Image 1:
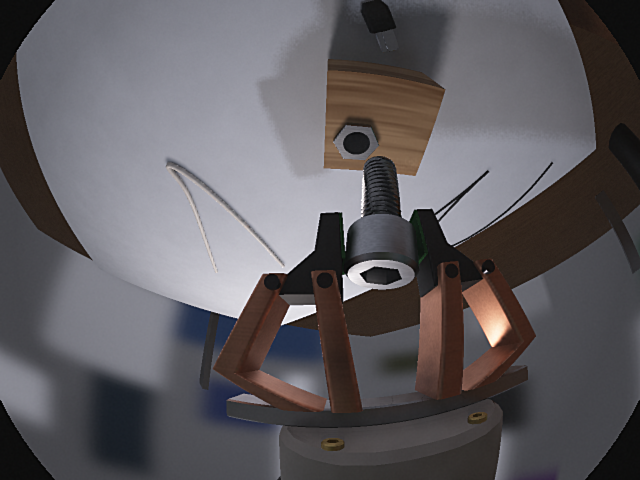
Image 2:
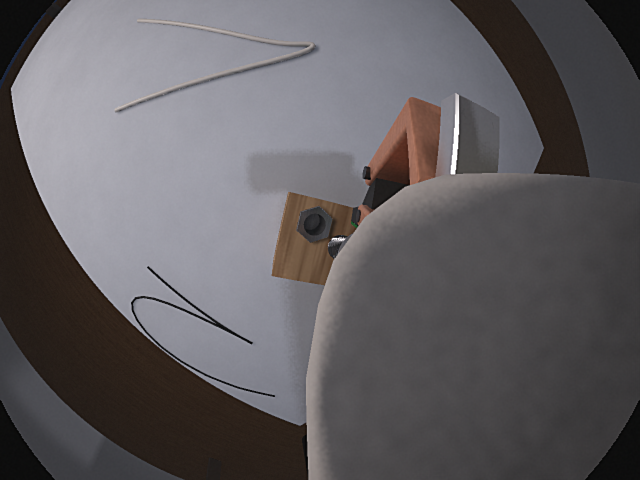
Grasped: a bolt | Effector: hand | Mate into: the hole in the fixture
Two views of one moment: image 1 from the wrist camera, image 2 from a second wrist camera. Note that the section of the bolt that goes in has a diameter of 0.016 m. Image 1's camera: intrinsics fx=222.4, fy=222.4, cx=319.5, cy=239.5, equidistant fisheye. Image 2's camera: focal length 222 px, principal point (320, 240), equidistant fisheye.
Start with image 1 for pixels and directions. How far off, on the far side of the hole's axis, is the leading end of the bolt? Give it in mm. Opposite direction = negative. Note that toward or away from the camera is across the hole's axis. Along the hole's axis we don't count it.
-9

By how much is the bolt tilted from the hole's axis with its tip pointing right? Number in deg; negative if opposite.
+7

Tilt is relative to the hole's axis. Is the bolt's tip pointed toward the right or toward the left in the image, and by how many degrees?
Toward the right, 7°

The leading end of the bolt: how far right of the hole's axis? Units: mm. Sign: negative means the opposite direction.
+9

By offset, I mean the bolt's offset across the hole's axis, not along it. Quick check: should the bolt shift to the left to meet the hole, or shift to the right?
It should shift to the left.
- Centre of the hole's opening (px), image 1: (356, 143)
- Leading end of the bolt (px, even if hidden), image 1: (379, 168)
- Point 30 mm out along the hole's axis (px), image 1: (361, 171)
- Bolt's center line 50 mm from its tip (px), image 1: (381, 262)
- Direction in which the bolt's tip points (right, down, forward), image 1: [0.16, -0.82, 0.55]
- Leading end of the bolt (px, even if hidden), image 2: (339, 247)
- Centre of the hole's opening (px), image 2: (314, 224)
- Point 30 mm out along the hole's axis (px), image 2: (321, 231)
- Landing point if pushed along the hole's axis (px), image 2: (326, 235)
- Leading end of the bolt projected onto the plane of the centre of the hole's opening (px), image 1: (368, 129)

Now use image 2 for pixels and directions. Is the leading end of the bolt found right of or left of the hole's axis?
Right

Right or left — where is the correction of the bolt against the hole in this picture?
Left
